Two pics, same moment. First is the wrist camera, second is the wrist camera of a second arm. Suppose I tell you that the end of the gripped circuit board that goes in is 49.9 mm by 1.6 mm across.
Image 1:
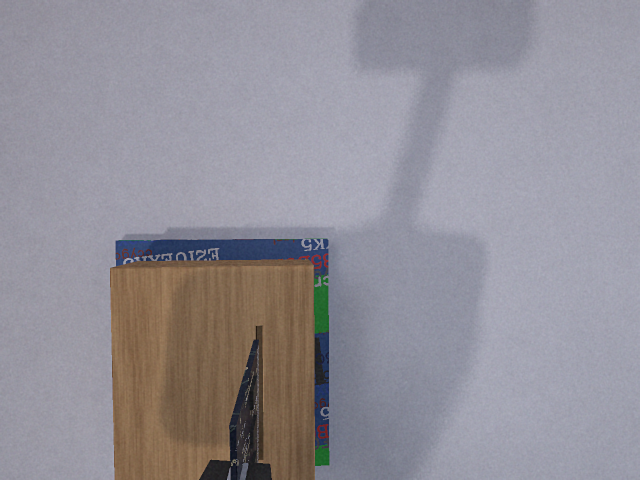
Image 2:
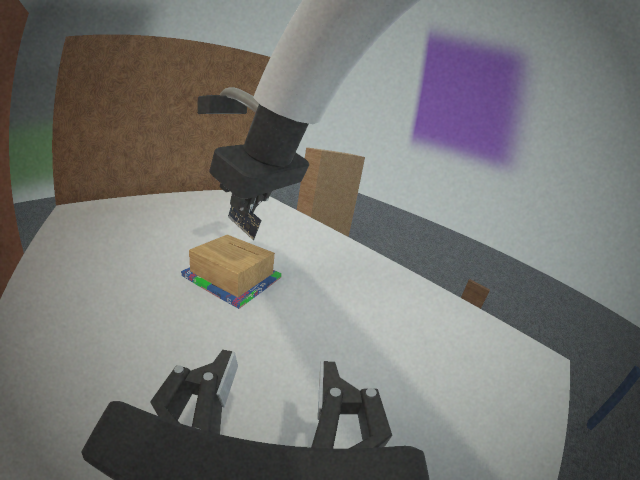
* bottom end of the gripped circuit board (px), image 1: [256, 405]
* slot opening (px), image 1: [259, 393]
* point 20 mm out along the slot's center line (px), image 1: [257, 416]
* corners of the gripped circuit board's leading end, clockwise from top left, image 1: [253, 340], [259, 340], [258, 462], [253, 461]
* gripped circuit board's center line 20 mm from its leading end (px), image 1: [244, 459]
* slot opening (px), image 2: [243, 248]
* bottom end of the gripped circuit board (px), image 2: [240, 228]
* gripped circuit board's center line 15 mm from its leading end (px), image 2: [243, 219]
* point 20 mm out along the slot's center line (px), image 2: [243, 234]
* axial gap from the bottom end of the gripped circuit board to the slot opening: 26.4 mm
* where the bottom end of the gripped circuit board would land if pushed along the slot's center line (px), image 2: [239, 247]
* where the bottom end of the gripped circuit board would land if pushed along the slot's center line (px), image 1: [260, 377]

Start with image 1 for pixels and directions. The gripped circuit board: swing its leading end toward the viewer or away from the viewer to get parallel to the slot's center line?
away

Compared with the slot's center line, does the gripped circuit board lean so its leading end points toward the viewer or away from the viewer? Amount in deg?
toward, 22°

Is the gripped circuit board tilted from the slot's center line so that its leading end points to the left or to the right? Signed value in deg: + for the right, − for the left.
4

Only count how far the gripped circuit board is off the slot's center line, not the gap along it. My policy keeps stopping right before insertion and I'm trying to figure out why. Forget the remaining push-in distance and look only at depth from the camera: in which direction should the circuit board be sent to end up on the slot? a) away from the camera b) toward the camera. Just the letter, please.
a

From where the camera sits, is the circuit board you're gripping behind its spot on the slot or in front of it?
In front

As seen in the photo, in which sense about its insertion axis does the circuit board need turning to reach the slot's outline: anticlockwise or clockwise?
anticlockwise

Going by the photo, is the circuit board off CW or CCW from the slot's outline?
It's off 3° CW.
